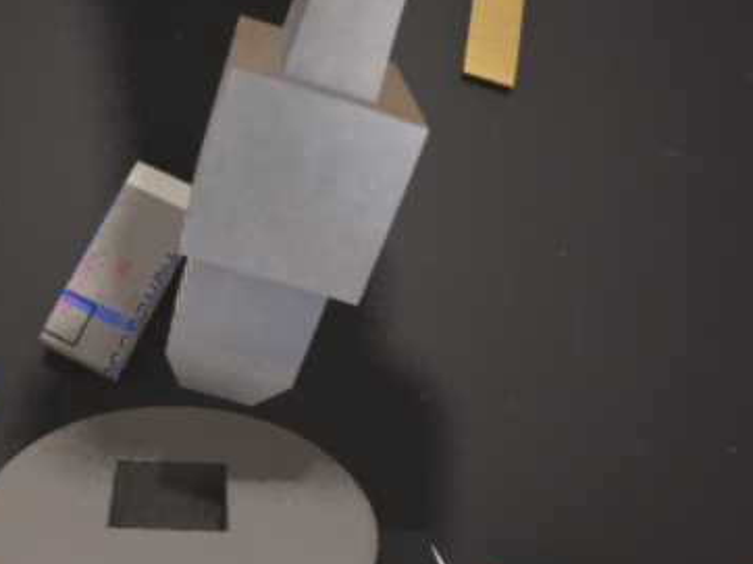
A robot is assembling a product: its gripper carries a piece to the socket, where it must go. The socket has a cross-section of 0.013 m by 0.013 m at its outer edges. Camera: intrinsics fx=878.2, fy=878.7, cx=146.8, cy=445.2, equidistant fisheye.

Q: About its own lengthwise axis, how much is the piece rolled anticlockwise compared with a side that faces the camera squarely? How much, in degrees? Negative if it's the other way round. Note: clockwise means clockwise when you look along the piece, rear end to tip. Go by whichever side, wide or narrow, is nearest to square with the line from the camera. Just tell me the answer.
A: 7
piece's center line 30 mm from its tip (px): [309, 108]
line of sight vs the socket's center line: 53°
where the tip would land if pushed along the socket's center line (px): [212, 493]

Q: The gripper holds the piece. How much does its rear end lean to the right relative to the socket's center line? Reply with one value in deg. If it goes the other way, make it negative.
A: 14

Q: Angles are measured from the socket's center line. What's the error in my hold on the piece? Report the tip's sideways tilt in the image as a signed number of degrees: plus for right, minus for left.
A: -14°
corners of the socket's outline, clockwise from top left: [117, 458], [226, 461], [227, 530], [107, 526]

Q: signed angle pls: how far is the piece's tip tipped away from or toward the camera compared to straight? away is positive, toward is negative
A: +6°

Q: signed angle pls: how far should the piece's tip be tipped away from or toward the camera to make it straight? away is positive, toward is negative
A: -6°

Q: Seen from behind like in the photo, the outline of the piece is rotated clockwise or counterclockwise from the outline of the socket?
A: clockwise
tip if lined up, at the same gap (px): [171, 374]
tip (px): [218, 375]
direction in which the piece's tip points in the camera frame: [-0.23, 0.74, 0.64]

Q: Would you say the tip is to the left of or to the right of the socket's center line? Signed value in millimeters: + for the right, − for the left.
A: 4.9
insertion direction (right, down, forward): [0.00, 0.83, 0.55]
